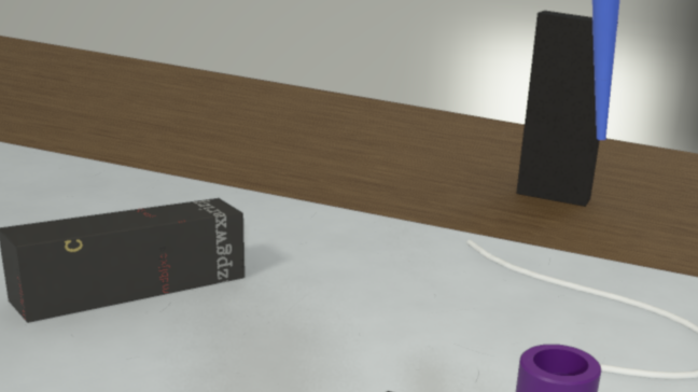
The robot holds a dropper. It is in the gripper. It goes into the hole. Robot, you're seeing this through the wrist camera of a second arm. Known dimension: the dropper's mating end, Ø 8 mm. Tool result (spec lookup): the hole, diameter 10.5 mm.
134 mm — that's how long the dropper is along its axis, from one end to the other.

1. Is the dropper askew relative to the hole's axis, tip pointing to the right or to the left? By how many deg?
Right, 6.6°
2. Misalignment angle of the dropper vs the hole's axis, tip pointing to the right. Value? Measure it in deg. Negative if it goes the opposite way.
6.6
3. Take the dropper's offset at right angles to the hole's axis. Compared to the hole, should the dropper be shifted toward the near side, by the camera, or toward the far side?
Toward the near side, 3.1 mm.
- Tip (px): (601, 138)
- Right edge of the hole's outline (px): (588, 366)
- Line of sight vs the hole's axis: 62.3°
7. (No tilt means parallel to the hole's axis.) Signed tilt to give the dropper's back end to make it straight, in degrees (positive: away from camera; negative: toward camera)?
+11.5°
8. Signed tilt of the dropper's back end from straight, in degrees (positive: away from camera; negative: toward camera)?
-11.5°
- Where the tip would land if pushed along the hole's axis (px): (567, 355)
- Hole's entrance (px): (560, 362)
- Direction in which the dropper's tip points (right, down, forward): [0.03, 0.81, 0.58]
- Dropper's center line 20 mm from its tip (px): (605, 19)
